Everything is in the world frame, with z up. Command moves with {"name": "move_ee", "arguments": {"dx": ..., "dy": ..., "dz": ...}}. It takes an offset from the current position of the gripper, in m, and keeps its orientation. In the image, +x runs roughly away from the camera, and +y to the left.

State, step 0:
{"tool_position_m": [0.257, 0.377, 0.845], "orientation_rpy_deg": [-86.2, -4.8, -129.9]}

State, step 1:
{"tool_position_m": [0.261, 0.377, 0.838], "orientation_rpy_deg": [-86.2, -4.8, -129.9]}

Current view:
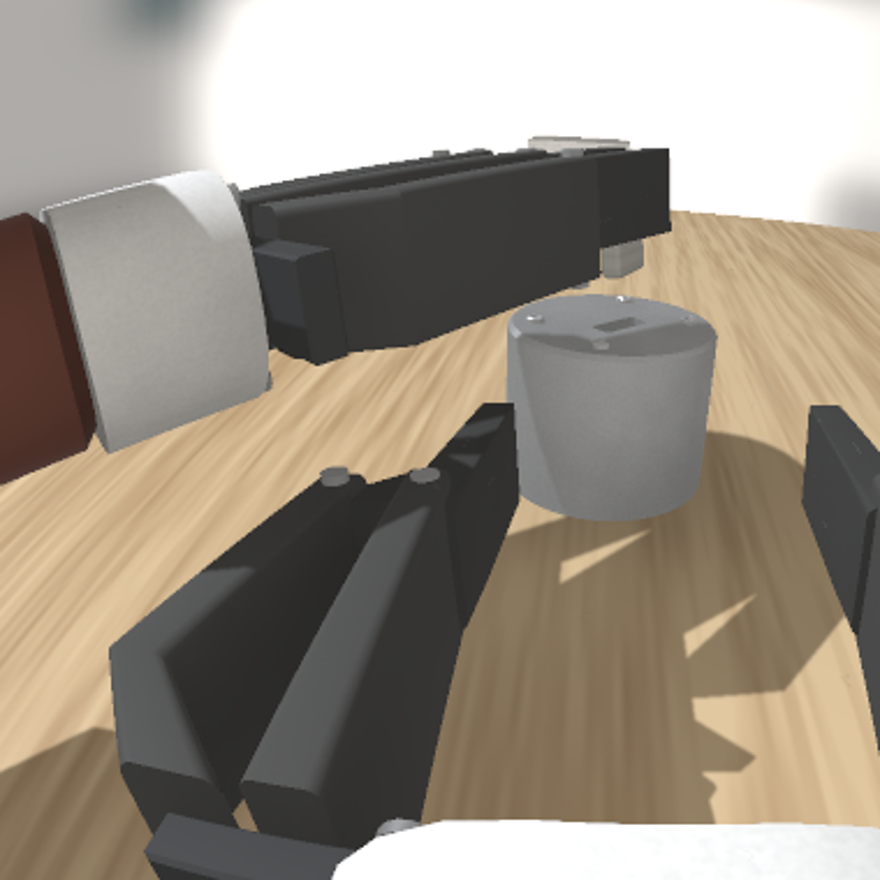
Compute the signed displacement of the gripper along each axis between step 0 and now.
[0.004, 0.000, -0.007]
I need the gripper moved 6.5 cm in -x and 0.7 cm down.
{"name": "move_ee", "arguments": {"dx": -0.065, "dy": 0.000, "dz": -0.007}}
